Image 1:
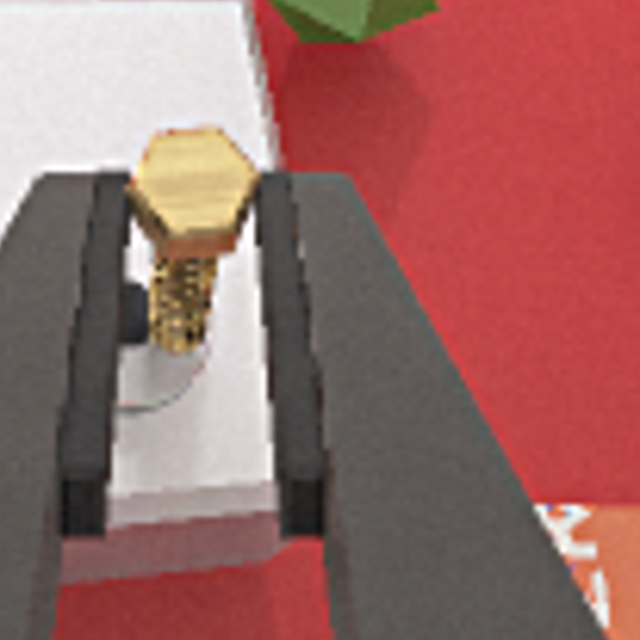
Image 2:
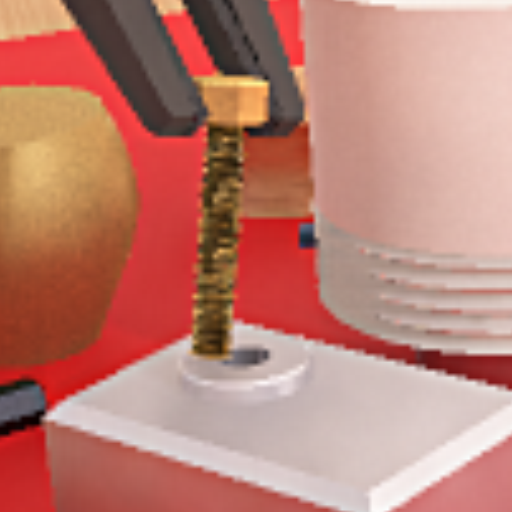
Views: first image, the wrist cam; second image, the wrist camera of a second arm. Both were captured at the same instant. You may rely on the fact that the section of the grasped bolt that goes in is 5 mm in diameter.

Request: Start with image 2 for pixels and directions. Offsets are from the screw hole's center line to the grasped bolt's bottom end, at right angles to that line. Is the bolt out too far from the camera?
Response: No
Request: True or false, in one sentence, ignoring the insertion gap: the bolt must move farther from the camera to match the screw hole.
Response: True, it must move farther from the camera.
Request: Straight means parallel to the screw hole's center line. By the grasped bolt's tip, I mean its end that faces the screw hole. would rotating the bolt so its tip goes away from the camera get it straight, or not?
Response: yes
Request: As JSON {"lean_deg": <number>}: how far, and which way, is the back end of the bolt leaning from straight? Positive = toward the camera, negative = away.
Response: {"lean_deg": -10}
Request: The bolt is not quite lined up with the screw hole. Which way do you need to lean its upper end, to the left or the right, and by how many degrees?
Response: To the left, 9°
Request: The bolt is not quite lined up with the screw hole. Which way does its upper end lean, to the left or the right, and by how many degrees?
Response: To the right, 9°
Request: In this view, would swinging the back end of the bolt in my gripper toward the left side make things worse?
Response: No
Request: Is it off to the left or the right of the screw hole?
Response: left
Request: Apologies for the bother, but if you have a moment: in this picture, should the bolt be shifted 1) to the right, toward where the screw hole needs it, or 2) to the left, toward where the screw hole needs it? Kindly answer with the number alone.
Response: 1
